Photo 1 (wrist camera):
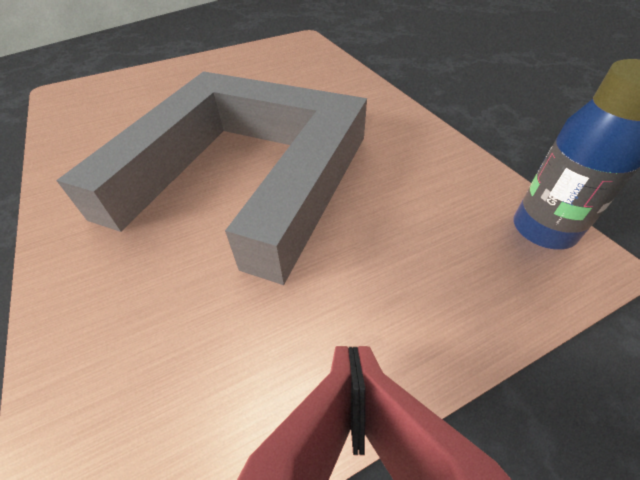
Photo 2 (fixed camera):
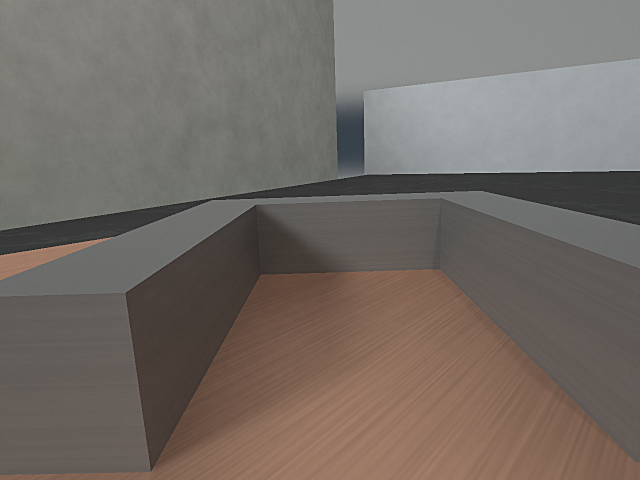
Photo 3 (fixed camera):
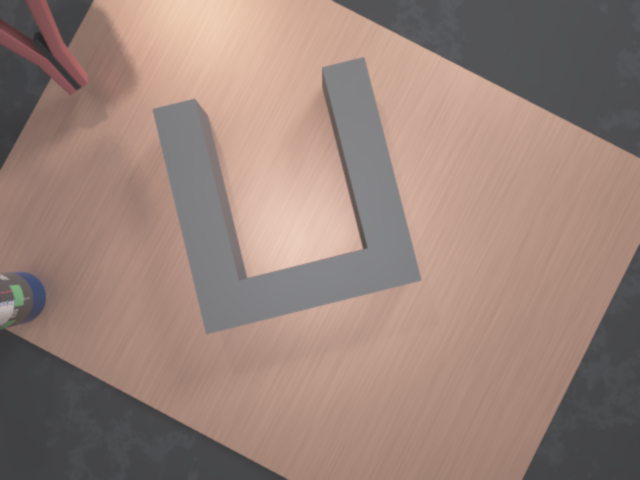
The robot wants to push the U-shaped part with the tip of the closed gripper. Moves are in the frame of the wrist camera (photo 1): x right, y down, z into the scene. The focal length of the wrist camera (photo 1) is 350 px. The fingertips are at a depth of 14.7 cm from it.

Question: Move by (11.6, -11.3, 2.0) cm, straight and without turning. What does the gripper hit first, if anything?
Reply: The bottle

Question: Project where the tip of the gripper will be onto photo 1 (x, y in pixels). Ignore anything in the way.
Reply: (590, 120)

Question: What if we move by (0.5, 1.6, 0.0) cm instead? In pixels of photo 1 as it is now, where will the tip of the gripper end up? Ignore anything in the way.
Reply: (363, 408)

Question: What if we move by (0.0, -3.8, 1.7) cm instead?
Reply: (349, 276)
